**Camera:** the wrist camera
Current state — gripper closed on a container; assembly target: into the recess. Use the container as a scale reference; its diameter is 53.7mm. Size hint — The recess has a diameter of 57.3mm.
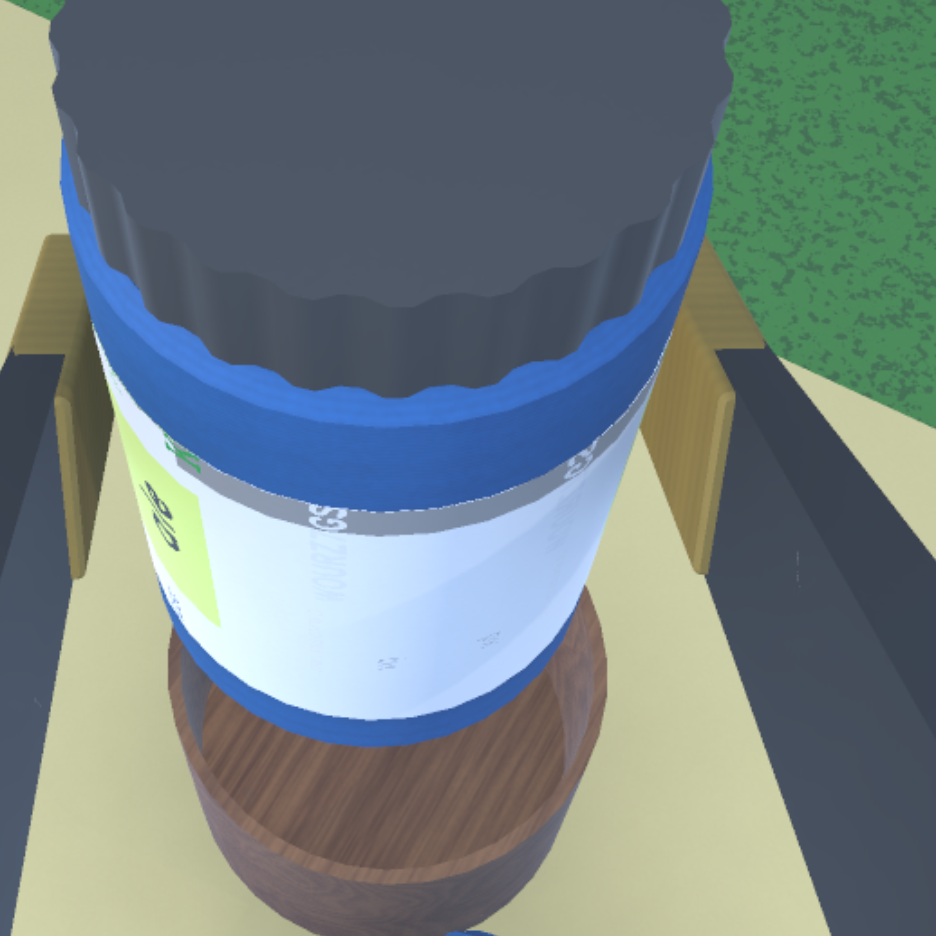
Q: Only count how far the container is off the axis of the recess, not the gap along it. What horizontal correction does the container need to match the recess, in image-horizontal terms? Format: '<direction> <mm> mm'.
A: right 2.7 mm

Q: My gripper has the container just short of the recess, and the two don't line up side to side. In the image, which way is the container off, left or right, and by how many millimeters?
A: Left, 2.7 mm

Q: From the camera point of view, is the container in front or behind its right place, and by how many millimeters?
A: Behind, 5.4 mm

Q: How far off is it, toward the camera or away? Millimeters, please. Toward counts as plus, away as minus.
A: -5.4 mm

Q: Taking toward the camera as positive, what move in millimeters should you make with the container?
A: 5.4 mm
